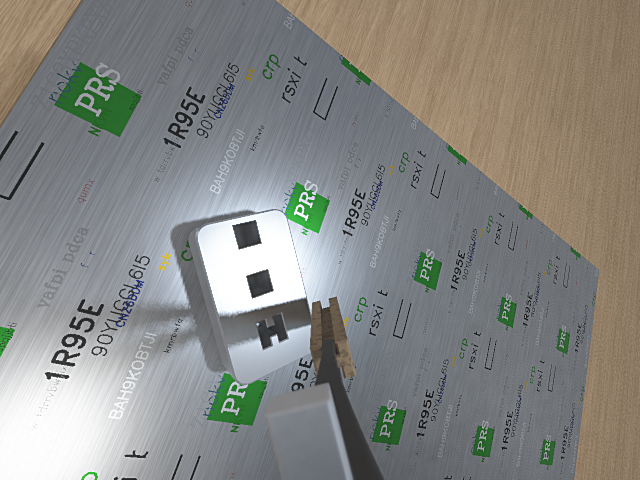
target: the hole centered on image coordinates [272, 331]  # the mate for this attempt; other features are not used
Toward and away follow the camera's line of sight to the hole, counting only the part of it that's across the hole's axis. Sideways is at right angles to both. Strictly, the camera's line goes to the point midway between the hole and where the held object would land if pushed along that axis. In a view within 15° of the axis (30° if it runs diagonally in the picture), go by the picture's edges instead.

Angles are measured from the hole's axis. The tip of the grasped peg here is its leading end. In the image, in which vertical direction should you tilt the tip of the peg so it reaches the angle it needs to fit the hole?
Down
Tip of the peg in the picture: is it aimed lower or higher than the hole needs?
higher
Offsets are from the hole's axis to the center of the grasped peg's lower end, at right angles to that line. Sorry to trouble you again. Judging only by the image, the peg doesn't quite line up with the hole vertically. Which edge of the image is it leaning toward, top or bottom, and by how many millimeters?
Top, 32 mm
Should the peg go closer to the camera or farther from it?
Closer
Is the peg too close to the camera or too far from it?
Too far
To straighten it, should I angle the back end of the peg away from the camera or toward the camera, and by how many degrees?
Away from the camera, 24.1 degrees
